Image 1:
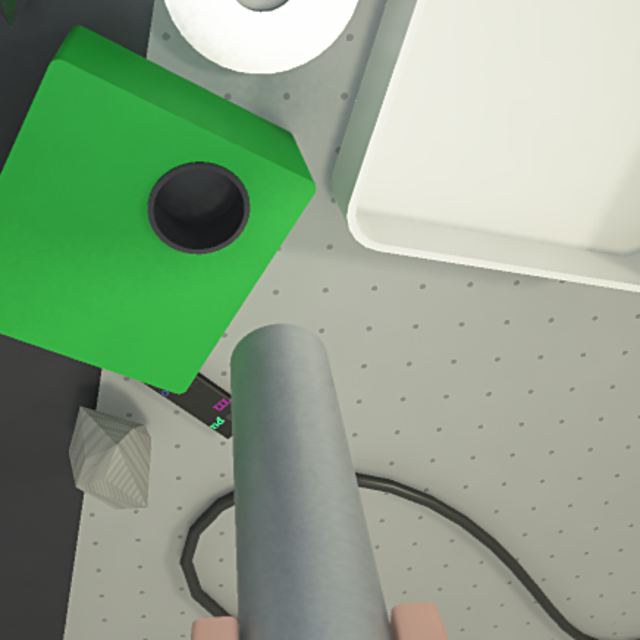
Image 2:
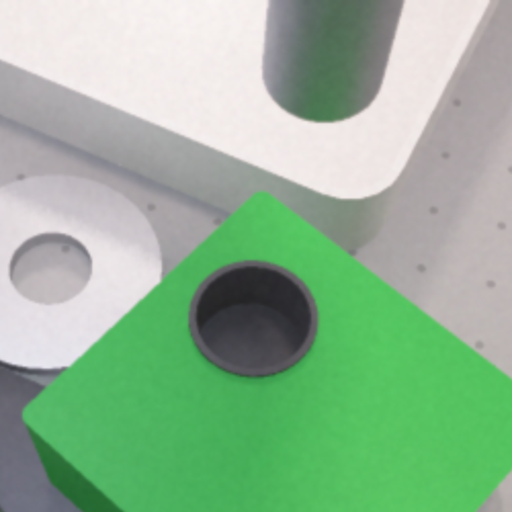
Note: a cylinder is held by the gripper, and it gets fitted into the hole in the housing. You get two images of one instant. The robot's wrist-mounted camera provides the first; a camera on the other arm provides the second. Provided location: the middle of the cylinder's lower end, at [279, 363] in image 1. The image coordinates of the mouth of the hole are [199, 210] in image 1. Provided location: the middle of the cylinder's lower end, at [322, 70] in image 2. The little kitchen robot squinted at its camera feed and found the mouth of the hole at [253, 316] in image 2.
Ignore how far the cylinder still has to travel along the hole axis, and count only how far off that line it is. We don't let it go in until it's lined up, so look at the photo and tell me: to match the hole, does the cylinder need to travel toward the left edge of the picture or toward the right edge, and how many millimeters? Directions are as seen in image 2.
Toward the left edge, 5.7 mm
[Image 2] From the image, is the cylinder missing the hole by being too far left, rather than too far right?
No
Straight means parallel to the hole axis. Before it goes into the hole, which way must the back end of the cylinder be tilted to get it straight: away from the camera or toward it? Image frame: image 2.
The back end must be tilted 3° away from the camera.
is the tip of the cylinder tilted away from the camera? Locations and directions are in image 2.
yes
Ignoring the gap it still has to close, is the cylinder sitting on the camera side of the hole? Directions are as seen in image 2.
No
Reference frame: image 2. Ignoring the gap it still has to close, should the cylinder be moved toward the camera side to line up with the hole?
Yes
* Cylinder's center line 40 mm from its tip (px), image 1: [304, 558]
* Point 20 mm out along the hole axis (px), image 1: [202, 249]
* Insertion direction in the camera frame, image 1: [-0.11, -0.45, 0.89]
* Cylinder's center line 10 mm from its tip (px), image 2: [331, 22]
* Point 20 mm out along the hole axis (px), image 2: [259, 263]
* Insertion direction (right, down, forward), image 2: [0.00, 0.32, 0.95]
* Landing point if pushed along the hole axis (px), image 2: [288, 267]
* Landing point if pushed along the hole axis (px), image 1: [248, 223]
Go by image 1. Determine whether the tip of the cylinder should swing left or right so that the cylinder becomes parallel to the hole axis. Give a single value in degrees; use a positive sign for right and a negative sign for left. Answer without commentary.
-3
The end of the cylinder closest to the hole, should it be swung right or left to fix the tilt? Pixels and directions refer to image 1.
It should be swung left.
